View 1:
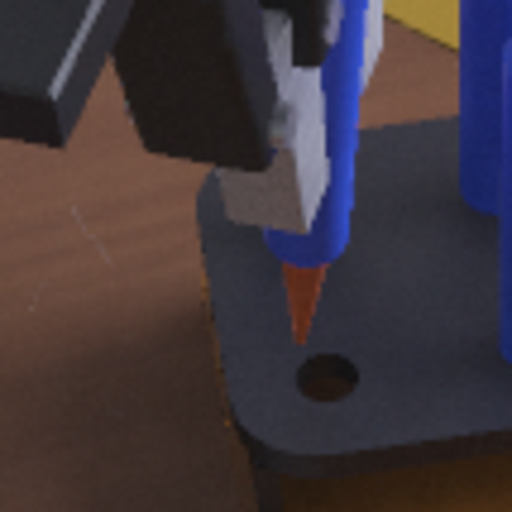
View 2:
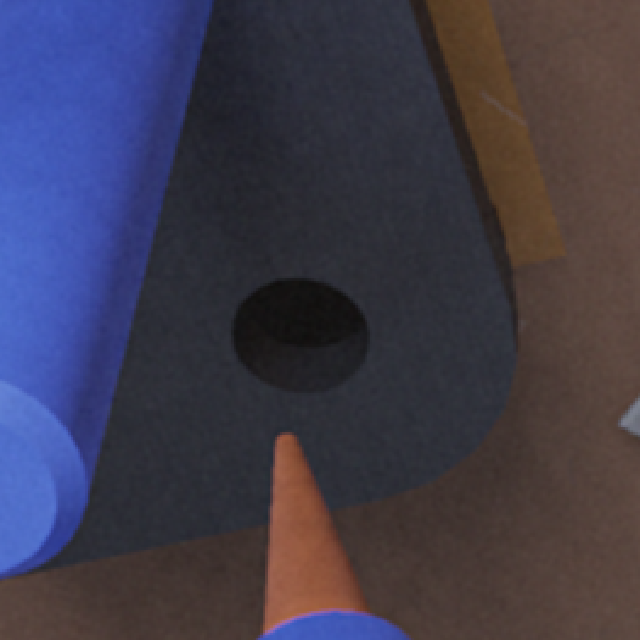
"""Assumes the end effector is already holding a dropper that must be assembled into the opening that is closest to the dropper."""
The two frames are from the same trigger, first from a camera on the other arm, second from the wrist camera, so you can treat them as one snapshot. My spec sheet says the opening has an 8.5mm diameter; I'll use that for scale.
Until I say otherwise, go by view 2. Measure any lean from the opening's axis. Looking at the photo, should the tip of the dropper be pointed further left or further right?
It should be pointed further right.
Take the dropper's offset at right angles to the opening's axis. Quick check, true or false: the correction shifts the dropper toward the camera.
True
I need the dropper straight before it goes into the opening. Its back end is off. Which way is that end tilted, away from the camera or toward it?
Toward the camera.
